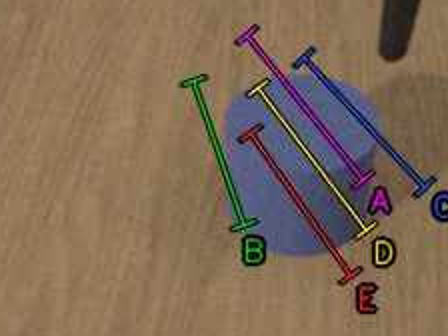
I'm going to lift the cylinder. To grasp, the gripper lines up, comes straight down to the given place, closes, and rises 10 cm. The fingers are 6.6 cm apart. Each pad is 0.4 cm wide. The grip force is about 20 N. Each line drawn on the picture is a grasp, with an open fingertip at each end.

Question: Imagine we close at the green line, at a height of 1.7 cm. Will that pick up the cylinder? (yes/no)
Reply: no
